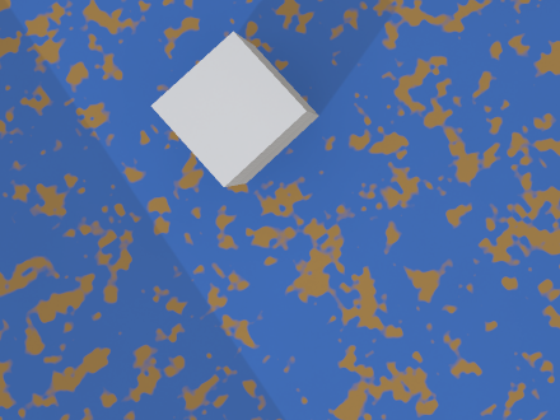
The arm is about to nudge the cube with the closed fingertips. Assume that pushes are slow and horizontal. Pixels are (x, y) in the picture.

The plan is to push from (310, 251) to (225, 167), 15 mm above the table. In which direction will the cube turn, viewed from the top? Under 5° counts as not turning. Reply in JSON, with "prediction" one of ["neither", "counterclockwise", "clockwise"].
{"prediction": "clockwise"}
